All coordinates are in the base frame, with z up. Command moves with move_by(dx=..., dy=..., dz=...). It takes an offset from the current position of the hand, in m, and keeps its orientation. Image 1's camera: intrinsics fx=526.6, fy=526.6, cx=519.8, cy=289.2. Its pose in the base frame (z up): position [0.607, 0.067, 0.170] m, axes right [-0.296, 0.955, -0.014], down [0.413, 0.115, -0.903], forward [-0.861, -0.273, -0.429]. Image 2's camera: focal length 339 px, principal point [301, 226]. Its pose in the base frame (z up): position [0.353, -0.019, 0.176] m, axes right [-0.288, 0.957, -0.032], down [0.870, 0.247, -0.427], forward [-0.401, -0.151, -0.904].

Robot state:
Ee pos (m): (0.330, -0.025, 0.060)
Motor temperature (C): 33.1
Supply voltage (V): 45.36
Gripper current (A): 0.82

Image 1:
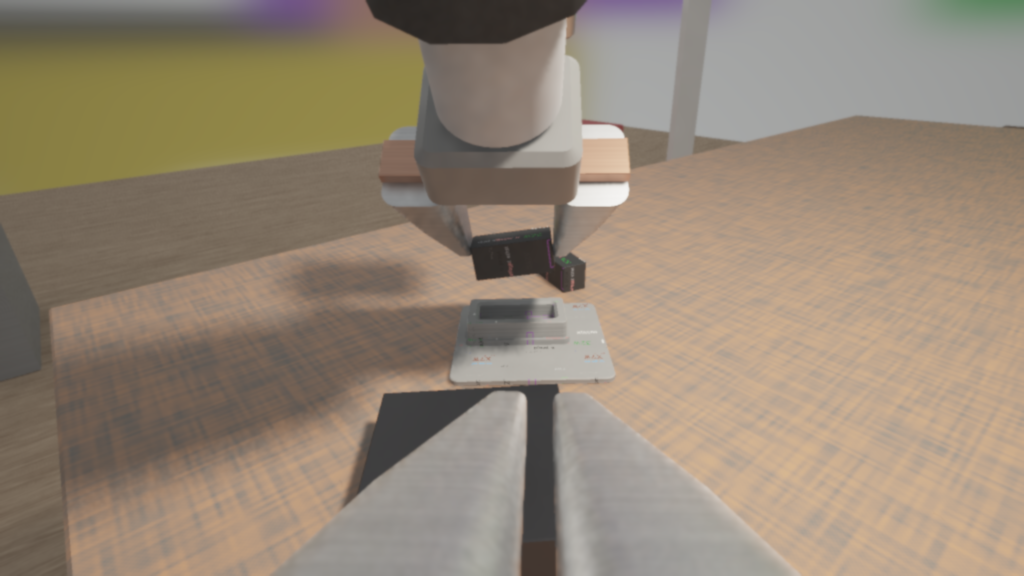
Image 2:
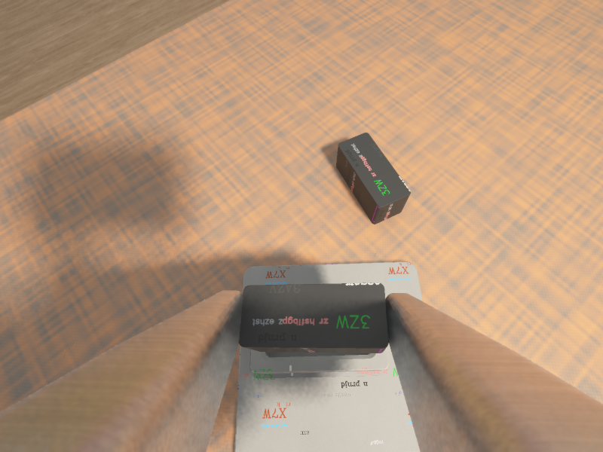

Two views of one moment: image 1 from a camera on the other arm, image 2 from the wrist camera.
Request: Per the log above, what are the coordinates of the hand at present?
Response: (0.330, -0.025, 0.060)
